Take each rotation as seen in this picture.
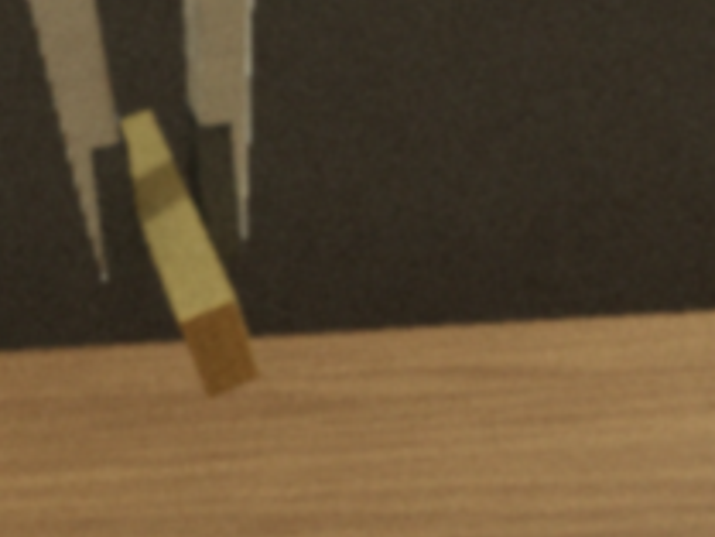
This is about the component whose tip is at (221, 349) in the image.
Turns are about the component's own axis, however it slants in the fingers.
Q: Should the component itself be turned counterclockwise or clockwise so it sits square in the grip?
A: clockwise
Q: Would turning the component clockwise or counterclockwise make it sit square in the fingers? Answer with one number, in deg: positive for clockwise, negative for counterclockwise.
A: +11.7
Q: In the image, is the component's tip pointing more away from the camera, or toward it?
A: toward
